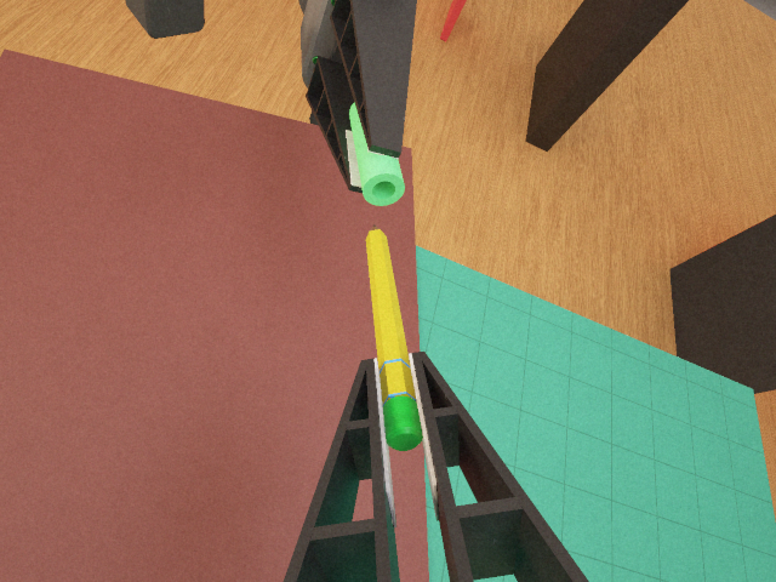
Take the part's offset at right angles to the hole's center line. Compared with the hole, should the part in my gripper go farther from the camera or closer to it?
It should go closer to the camera.
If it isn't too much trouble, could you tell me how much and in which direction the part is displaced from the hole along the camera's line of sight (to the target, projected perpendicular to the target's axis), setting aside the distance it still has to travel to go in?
6.2 mm away from the camera
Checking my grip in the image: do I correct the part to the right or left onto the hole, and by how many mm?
Right, 6.9 mm
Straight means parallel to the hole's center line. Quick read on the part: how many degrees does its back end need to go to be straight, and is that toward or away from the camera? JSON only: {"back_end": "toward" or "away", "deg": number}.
{"back_end": "away", "deg": 21}
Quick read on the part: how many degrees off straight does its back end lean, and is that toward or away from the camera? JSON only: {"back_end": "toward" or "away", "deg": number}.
{"back_end": "toward", "deg": 21}
